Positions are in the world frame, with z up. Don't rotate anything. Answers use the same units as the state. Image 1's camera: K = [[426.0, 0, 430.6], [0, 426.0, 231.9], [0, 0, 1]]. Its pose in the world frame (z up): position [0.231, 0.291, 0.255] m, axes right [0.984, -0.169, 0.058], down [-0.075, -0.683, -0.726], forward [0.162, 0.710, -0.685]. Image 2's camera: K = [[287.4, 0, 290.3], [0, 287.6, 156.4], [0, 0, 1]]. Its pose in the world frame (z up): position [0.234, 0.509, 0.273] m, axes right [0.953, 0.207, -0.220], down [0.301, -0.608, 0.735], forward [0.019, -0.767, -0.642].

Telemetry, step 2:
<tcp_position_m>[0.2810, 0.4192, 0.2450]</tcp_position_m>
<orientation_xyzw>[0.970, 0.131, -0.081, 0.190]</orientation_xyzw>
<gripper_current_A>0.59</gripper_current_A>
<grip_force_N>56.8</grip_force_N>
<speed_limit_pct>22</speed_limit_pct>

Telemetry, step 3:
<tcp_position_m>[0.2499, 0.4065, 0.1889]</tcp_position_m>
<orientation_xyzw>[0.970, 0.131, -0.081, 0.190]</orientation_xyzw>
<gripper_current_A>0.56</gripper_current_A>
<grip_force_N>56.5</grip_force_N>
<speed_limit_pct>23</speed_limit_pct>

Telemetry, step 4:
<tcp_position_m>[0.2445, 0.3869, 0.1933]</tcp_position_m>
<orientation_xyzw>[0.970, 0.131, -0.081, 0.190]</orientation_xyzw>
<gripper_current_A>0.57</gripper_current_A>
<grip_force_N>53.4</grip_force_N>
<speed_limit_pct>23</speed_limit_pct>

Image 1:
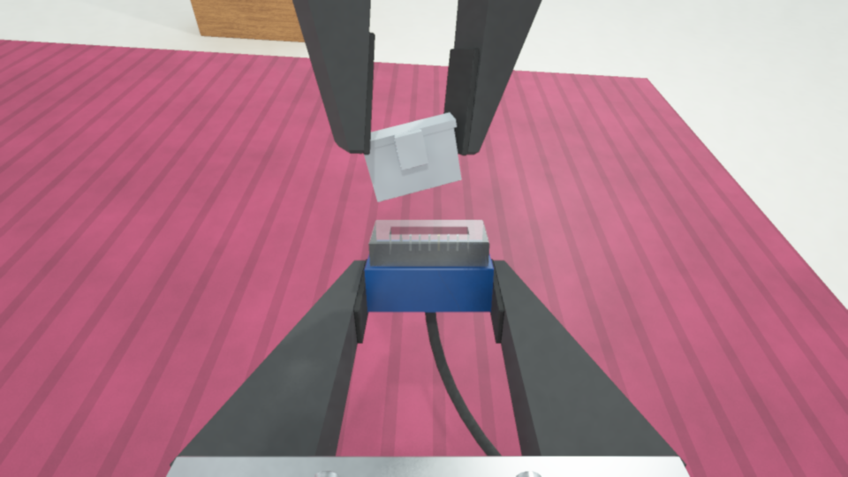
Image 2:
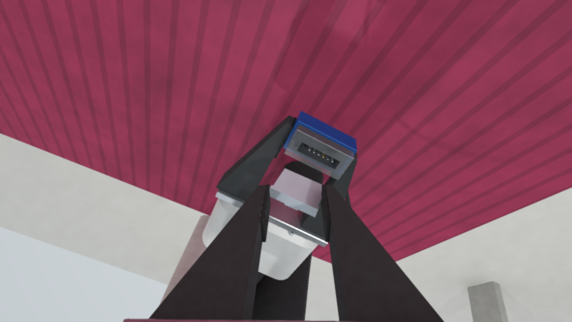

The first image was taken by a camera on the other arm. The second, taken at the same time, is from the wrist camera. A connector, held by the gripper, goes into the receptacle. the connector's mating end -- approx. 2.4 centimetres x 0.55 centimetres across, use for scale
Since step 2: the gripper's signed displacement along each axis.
[-0.0365, -0.0323, -0.0517]
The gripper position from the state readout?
[0.2445, 0.3869, 0.1933]
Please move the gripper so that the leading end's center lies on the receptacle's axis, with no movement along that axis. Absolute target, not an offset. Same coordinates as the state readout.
[0.2489, 0.3938, 0.1909]
